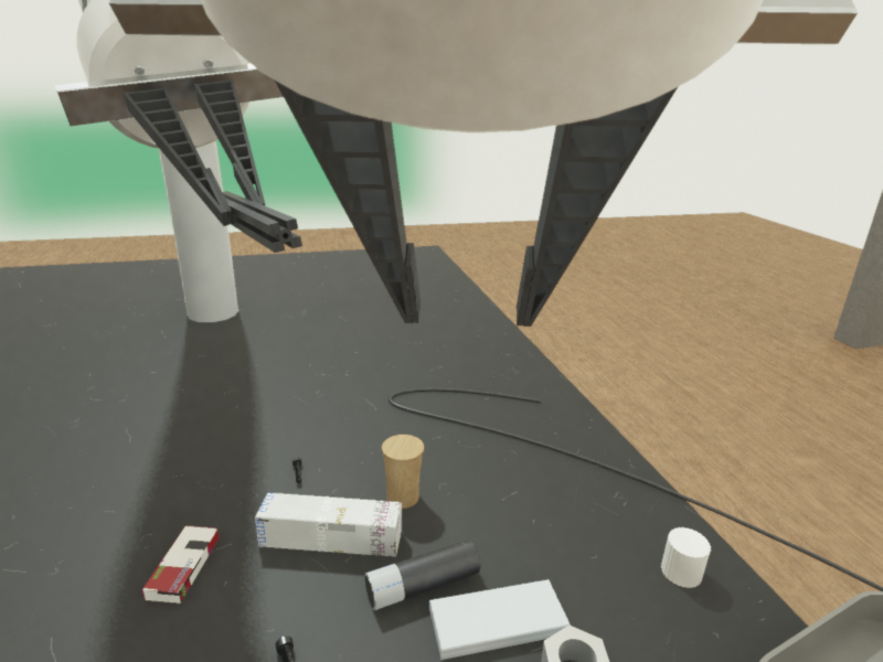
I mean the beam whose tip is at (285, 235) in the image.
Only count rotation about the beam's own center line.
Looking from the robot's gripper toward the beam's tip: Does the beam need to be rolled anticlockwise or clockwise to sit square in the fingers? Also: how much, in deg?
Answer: 0 degrees

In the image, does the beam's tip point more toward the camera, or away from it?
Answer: Toward
